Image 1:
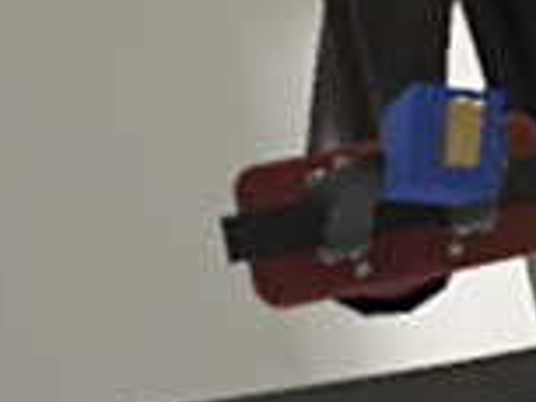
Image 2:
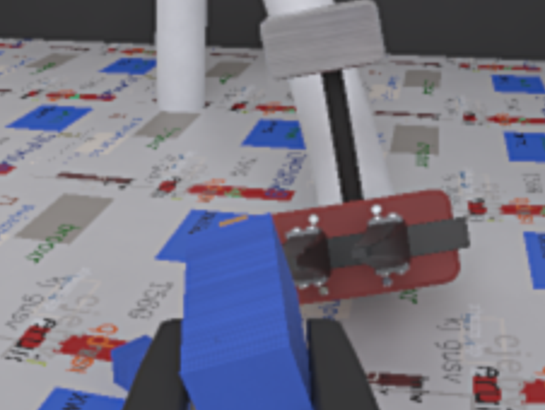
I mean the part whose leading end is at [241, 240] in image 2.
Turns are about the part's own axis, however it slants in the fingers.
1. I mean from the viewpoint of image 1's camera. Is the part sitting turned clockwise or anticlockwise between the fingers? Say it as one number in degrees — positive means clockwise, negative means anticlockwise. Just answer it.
17

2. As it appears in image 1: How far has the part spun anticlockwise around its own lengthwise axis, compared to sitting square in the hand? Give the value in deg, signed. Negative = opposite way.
-17

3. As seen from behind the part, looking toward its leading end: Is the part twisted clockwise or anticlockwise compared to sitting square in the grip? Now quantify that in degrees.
17° anticlockwise

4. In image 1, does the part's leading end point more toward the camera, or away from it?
Toward

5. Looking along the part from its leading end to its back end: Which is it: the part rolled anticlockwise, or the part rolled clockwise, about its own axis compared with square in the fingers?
Clockwise
